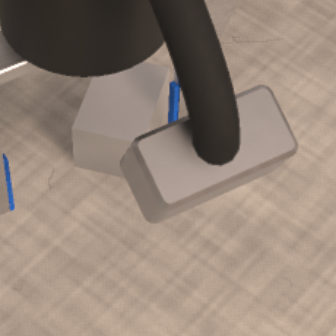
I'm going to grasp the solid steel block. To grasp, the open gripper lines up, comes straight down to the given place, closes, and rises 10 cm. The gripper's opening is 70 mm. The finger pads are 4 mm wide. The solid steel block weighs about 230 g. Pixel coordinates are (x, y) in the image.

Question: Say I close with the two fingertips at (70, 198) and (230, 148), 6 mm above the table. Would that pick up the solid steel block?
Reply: No
